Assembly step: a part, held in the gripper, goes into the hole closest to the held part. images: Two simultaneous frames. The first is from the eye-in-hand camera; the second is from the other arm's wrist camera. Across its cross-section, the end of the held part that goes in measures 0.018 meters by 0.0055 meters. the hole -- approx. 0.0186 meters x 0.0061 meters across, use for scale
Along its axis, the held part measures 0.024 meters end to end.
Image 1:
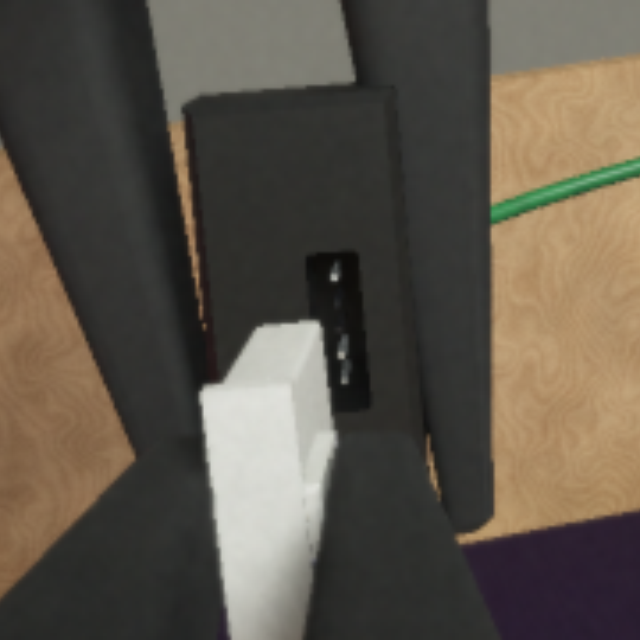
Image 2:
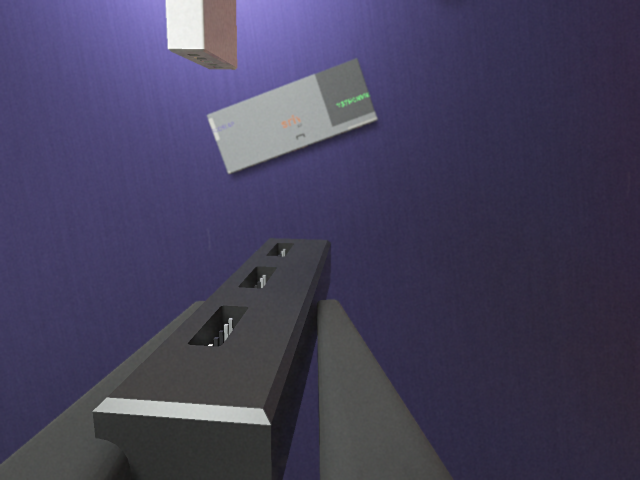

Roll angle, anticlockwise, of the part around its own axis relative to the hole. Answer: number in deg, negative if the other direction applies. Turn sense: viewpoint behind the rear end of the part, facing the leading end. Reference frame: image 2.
+1

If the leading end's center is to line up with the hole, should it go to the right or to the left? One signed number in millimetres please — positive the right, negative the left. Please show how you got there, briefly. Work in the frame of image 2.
Leading end at [206, 61], hole at [221, 323]
Gap along the axis ≈ 46.3 mm
Pushed straight in, it lands at [217, 330]
Its miss has a component of 3.9 px to the left
Scale that way ≈ 5.52 px/mm
Offset = 3.9 / 5.52 = 0.7 mm
So: +0.7

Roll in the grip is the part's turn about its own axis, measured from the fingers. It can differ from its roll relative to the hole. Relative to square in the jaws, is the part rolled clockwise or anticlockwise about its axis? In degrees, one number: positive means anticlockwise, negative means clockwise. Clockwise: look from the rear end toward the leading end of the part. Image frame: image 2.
+5

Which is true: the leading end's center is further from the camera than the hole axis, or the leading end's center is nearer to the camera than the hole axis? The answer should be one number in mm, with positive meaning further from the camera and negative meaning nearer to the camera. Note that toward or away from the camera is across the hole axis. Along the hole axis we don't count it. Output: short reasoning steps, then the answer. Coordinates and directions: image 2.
Image 2: leading end at [206, 61], hole at [221, 323]
Image 1: leading end at [299, 429], hole at [338, 332]
Let g be the gap along the axis, d the offset away from image 2's camera, and s the offset to the right in image 2
s ≈ -0.7 mm
In image 2 it looks 41.5 mm out along the axis: 0.92 g + 0.39 d = 41.5
In image 1 it looks 8.4 mm out along the axis: 0.24 g + 0.77 d + 0.59 s = 8.4
Solving: g = 46.4 mm, d = -3.0 mm
So: -3.0
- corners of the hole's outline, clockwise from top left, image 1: [304, 254], [358, 249], [372, 410], [319, 414]
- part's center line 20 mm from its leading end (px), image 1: [270, 509]
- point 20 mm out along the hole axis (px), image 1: [327, 380]
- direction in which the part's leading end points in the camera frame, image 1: [0.01, -0.10, 0.99]
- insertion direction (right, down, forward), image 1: [-0.01, -0.12, 0.99]
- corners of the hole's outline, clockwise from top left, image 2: [221, 305], [249, 306], [220, 346], [186, 344]
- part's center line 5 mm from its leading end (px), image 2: [205, 28]
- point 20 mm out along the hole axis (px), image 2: [217, 219]
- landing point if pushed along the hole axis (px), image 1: [332, 306]

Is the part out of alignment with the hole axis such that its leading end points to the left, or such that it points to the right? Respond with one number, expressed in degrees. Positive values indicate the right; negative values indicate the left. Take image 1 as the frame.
+1

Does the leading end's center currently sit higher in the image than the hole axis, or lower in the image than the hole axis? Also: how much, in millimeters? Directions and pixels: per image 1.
higher, 3.1 mm

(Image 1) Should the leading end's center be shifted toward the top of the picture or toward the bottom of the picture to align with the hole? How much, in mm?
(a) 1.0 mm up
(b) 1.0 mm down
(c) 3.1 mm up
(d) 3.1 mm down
d
